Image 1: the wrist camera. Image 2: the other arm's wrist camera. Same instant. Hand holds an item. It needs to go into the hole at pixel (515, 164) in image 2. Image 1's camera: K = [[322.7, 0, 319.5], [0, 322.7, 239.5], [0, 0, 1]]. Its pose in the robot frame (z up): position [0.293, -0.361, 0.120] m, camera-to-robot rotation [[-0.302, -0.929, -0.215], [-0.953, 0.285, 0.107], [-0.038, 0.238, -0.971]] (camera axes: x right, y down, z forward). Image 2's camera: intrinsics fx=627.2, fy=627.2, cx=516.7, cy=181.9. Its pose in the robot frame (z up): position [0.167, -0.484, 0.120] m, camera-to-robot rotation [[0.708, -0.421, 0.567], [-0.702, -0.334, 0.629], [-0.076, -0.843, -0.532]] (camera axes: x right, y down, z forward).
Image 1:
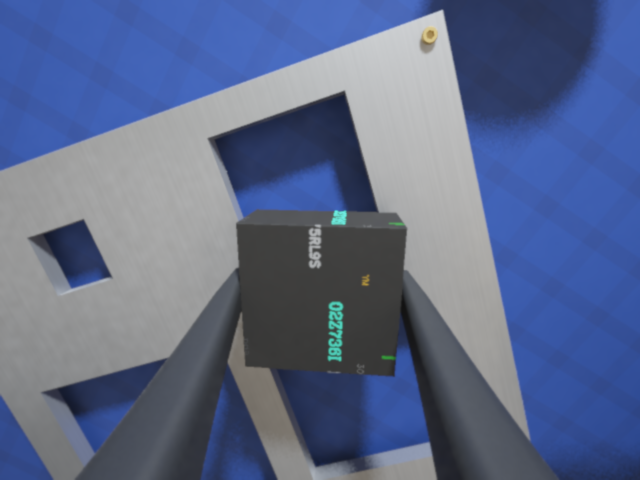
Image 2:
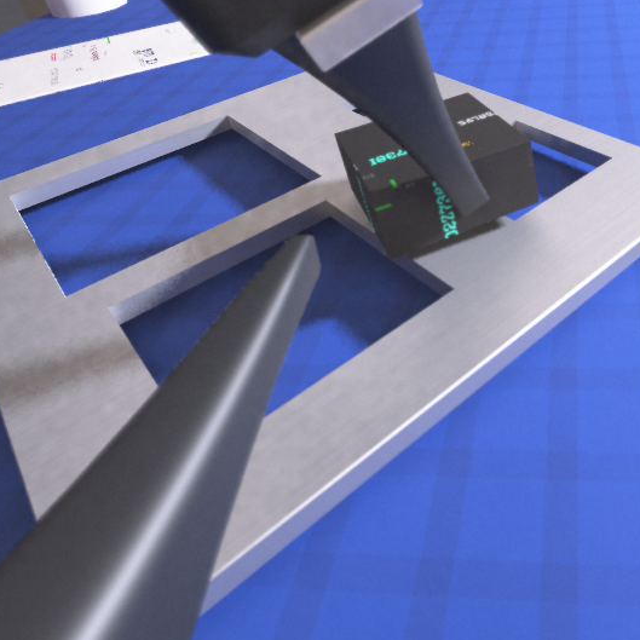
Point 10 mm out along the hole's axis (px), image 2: (512, 138)
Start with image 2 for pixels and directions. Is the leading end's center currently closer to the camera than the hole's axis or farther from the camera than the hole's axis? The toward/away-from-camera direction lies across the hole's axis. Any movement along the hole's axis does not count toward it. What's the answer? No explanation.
Closer
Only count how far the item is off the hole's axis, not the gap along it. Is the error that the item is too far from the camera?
No
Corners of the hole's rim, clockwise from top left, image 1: (207, 138), (345, 90), (384, 231), (256, 268)
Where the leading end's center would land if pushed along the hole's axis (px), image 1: (324, 272)
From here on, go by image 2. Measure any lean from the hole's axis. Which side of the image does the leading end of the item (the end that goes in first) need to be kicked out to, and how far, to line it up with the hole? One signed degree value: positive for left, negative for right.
3°
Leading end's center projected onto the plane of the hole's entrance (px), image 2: (441, 204)
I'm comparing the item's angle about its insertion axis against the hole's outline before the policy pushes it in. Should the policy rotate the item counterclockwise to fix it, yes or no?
Yes.
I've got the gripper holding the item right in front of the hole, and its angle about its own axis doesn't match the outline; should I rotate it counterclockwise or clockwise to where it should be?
Rotate it 18° counterclockwise.
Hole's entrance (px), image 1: (297, 185)
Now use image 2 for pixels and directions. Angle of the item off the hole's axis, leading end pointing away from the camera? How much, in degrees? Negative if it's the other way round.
-2
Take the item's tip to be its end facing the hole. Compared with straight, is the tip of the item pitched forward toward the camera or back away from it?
The tip is pitched forward toward the camera.
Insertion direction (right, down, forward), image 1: [0.04, -0.24, 0.97]
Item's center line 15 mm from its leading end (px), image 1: (320, 295)
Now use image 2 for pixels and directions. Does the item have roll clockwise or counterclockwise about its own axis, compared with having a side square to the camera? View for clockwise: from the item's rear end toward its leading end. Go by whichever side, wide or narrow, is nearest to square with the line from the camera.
Counterclockwise
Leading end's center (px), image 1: (324, 275)
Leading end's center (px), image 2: (440, 196)
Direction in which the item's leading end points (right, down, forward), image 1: [0.09, -0.27, 0.96]
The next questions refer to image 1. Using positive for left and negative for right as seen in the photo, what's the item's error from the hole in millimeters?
-9 mm
